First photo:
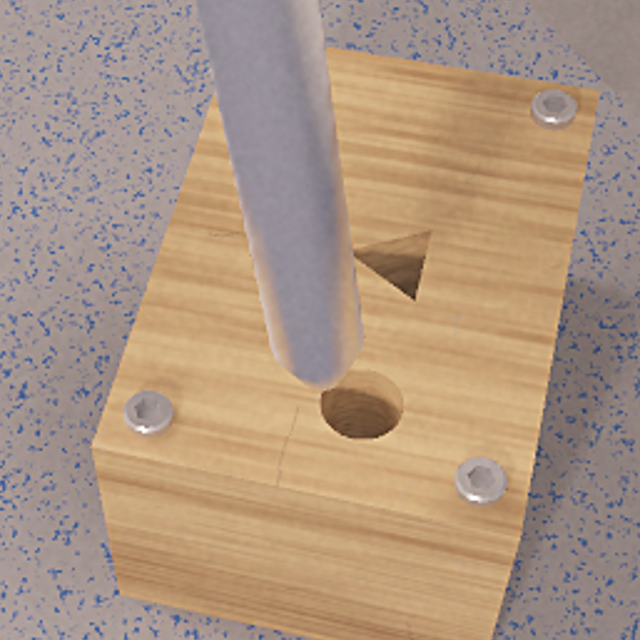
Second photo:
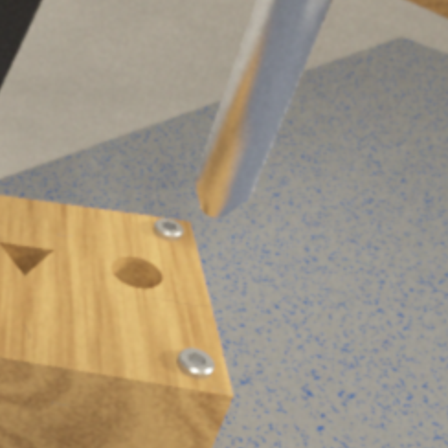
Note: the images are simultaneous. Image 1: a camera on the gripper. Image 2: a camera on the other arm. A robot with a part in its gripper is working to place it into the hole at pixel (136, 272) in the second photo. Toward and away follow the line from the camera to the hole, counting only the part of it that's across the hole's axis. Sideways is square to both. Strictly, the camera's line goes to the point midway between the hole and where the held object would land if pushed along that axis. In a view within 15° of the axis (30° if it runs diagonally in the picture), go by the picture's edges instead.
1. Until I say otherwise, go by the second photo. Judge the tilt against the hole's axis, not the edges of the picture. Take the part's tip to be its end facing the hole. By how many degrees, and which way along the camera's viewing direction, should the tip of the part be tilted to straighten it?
8° toward the camera

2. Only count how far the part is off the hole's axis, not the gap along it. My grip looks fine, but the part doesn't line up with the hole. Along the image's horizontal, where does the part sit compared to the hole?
To the right of it.

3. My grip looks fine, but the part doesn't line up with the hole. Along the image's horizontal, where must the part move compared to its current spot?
To the left of it.

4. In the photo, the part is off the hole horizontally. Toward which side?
The right side
